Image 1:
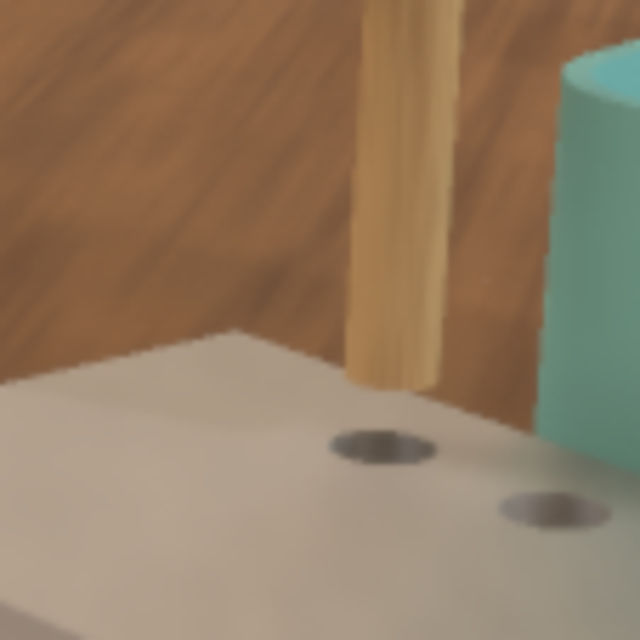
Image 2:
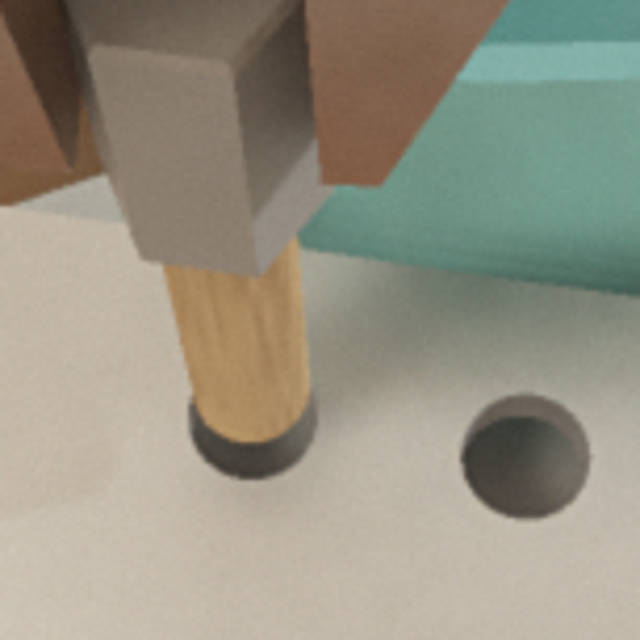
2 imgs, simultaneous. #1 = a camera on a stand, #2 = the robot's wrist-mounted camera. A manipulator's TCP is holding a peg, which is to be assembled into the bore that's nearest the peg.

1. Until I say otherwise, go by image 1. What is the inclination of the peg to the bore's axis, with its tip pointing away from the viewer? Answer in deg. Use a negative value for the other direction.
0
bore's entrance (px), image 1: (382, 447)
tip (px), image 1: (391, 377)
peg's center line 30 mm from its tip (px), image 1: (411, 36)
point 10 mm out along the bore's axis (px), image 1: (389, 338)
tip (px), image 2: (251, 385)
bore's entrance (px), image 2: (252, 417)
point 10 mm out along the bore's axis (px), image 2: (245, 374)
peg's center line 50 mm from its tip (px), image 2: (202, 81)
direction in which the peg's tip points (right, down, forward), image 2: [-0.02, 0.26, 0.97]
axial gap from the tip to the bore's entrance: 6 mm
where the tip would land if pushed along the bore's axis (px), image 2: (255, 412)
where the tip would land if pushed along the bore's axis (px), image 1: (387, 447)
